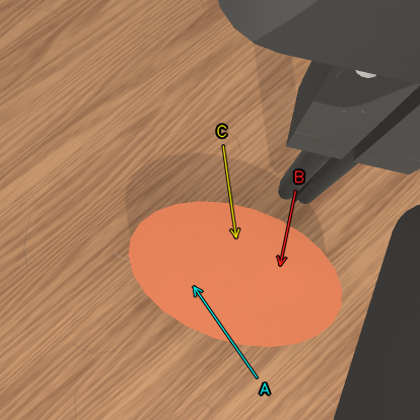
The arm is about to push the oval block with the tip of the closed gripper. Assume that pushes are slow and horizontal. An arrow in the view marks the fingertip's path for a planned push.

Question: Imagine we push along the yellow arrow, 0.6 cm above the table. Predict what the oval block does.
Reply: It slides along with almost no turn.
